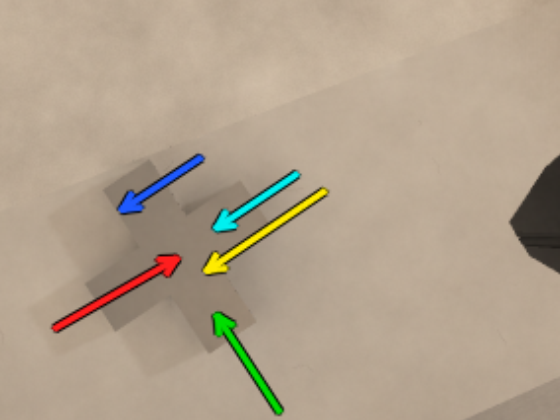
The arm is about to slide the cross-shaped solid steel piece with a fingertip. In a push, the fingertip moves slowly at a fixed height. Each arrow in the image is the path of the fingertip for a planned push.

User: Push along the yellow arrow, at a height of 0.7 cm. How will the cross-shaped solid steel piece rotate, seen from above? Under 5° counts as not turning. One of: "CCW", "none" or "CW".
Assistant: CW

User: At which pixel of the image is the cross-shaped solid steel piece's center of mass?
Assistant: (179, 254)

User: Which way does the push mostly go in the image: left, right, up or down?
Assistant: left

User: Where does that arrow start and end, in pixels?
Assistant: From (324, 191) to (207, 270)
